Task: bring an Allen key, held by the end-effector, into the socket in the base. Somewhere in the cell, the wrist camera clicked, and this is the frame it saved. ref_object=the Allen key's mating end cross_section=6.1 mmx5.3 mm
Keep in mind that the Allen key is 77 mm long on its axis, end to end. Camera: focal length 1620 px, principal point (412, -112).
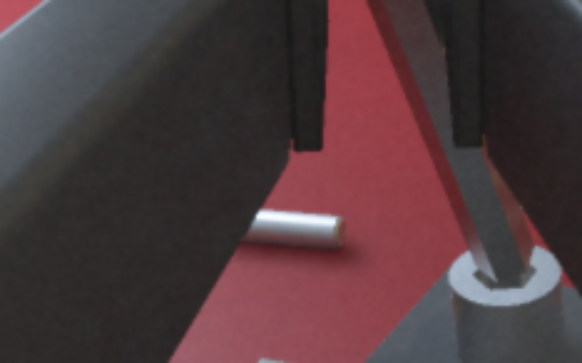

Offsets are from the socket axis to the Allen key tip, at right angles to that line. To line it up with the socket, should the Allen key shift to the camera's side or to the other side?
the other side

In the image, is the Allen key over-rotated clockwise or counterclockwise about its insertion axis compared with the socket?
counterclockwise

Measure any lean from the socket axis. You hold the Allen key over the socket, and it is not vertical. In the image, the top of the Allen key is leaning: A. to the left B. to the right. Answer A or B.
A

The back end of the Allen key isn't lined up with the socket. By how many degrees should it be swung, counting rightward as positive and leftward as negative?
+11.2°

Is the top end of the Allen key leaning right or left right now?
Left

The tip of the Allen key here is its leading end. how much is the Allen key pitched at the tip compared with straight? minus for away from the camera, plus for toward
-18.2°
